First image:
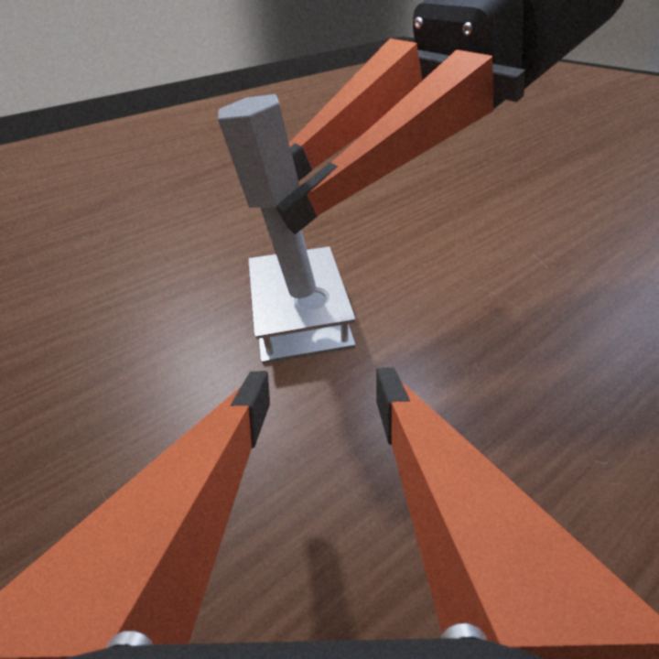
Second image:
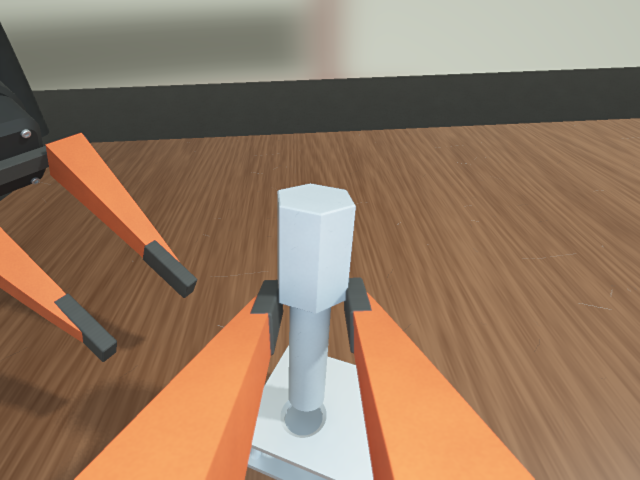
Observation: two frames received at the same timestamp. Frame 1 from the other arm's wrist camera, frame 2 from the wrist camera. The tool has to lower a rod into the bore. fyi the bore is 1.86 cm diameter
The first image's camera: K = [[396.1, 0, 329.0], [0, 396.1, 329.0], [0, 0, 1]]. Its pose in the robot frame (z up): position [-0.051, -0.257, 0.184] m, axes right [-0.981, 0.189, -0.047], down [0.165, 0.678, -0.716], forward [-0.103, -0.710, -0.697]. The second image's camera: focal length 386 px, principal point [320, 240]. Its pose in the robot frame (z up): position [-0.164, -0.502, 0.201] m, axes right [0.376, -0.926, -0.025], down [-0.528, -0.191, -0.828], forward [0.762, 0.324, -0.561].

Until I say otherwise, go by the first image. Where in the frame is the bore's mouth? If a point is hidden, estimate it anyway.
[311, 297]
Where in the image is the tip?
[302, 289]
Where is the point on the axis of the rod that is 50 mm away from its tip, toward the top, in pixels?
[280, 215]
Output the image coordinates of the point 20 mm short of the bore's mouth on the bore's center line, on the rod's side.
[309, 271]
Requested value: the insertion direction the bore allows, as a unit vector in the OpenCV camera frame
[0.05, 0.72, 0.70]
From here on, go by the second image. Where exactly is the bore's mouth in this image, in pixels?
[303, 415]
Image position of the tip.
[306, 396]
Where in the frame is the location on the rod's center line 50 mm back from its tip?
[310, 313]
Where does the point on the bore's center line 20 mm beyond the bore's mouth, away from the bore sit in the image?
[301, 390]
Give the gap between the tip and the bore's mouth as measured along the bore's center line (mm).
8 mm
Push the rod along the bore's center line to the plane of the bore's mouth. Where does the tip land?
[307, 405]
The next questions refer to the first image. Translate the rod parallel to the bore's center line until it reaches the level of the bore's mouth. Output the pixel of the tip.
[303, 299]
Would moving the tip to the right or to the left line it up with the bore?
right
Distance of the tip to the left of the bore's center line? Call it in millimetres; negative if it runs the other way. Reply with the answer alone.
5
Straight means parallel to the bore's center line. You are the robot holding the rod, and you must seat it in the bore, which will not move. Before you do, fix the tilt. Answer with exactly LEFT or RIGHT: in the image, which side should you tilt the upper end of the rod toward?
RIGHT
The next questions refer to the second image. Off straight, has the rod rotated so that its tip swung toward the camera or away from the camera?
Toward the camera
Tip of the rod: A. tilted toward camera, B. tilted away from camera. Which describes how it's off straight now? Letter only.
A
